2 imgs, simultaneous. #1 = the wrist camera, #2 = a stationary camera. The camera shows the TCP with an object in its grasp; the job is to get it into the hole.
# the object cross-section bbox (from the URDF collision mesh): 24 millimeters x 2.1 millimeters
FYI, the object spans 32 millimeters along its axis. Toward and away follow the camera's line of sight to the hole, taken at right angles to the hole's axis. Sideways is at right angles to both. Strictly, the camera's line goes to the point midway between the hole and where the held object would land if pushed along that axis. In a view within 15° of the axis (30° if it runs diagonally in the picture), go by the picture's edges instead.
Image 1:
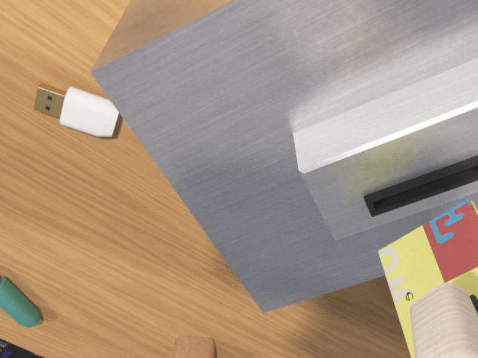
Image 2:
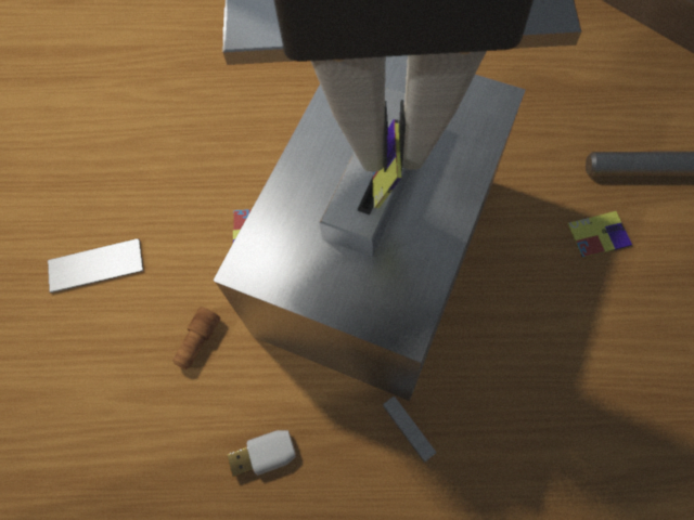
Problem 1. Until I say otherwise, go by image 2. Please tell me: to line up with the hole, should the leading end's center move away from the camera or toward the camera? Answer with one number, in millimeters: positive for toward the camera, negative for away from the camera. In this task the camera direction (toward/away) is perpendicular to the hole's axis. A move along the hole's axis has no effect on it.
-4.1
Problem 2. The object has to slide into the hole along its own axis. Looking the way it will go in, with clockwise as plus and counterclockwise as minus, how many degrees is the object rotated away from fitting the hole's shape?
-25°
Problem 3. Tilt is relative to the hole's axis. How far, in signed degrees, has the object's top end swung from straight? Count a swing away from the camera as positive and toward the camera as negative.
-7°
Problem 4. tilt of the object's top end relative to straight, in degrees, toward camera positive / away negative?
+7°
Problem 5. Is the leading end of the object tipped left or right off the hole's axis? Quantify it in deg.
left, 15°
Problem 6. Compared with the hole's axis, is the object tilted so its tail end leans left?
no
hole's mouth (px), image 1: (425, 188)
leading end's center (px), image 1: (422, 227)
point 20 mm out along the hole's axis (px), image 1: (452, 248)
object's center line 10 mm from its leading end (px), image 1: (438, 266)
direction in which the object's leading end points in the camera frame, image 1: [-0.11, -0.78, 0.61]
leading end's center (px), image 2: (375, 181)
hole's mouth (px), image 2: (375, 185)
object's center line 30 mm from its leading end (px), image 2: (395, 150)
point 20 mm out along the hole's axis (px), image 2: (375, 160)
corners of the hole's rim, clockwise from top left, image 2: (382, 161), (388, 164), (367, 209), (361, 207)
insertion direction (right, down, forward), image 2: [0.04, 0.38, 0.92]
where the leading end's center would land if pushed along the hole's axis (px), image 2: (375, 193)
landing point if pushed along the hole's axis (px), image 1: (411, 199)
